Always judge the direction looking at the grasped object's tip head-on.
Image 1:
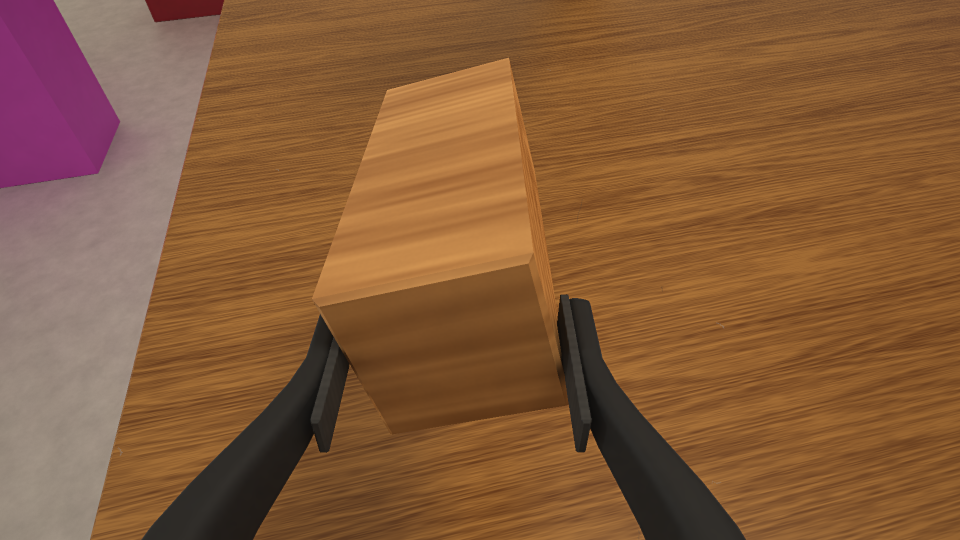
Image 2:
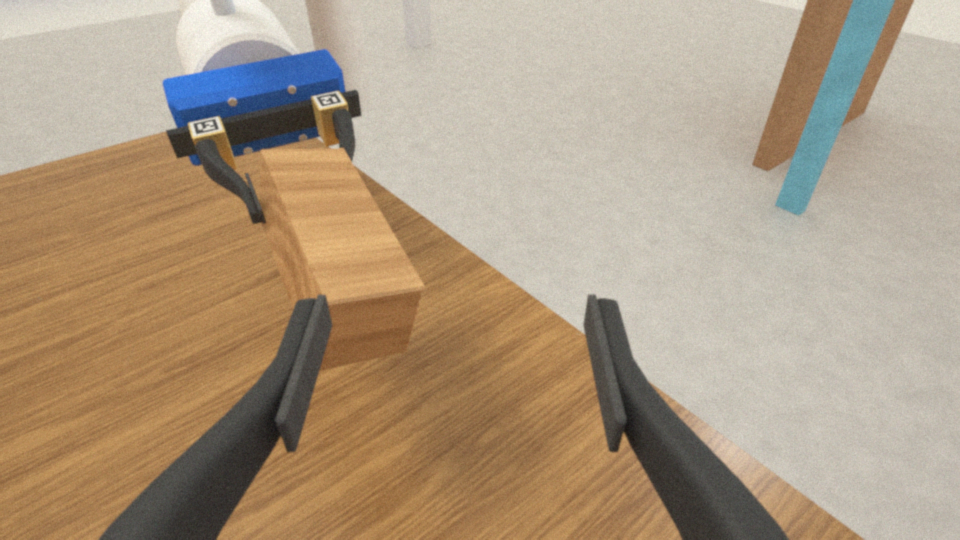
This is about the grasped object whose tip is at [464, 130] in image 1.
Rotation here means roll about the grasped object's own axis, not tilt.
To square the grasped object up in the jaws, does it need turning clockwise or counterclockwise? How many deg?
counterclockwise, 15 deg
